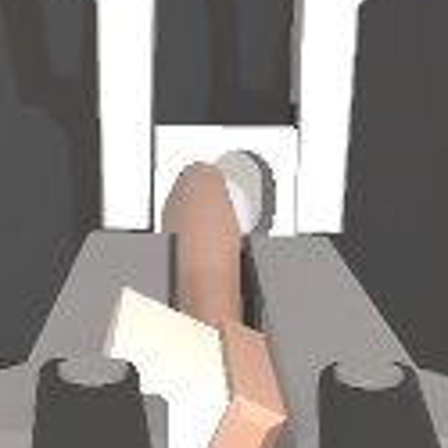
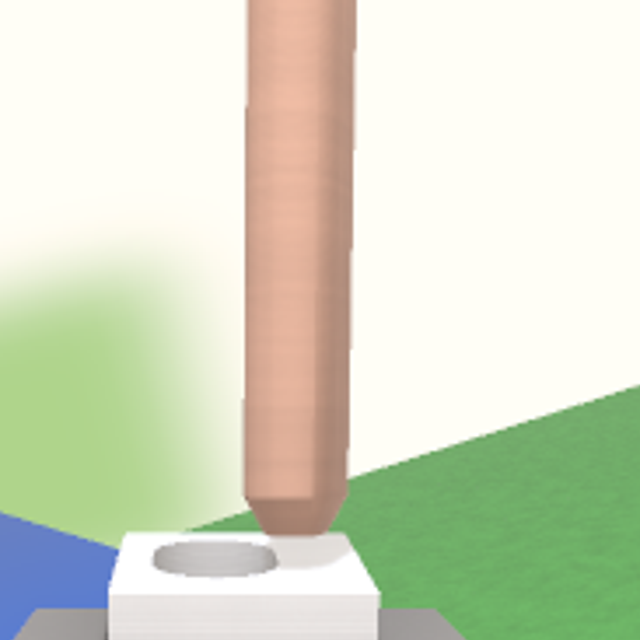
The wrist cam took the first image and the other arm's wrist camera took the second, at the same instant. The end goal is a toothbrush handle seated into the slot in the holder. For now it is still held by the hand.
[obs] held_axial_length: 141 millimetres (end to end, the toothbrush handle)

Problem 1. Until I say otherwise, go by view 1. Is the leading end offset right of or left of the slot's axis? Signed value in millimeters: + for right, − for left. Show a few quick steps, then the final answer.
Leading end at (193, 196), slot at (239, 199)
Gap along the axis ≈ 2.7 mm
Pushed straight in, it lands at (193, 196)
Its miss has a component of 46.5 px left
Scale that way ≈ 5.53 px/mm
Offset = 46.5 / 5.53 = 8.4 mm
Answer: -8.4
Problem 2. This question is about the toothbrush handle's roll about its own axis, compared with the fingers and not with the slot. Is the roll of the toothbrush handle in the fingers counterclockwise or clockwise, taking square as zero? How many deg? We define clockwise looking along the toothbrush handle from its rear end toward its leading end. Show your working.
Across its leading end, its midline runs from (179, 190) to (207, 203)
Square in the fingers, that would run from (178, 196) to (208, 197)
So it's rolled about 25° clockwise
Answer: Clockwise, 25°
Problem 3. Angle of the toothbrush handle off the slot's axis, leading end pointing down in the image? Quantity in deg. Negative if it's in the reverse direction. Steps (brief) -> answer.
Leading end at (193, 196)
50 mm back along its center line: (199, 246)
If it were straight, that would be at (200, 207)
The difference has a component of 39.7 px down in the image
At about 7.16 px/mm, that's 39.7 / 7.16 = 5.5 mm
Its rear end leans asin(5.5 / 50) = 6° that way, so its leading end points up in the image
Answer: -6
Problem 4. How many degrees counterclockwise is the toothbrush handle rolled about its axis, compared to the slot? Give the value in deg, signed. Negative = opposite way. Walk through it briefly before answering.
Across its leading end, its midline runs from (179, 190) to (207, 203)
Matched to the slot, that would run from (178, 196) to (208, 197)
So it's rolled about 25° clockwise
Answer: -25
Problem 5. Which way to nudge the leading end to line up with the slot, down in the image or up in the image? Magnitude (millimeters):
Down, 0.6 mm
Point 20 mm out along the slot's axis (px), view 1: (246, 203)
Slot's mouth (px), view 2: (214, 557)
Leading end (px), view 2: (296, 533)
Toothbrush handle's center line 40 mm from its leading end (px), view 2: (300, 132)
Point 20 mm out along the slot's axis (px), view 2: (215, 363)
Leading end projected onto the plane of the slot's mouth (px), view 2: (295, 558)
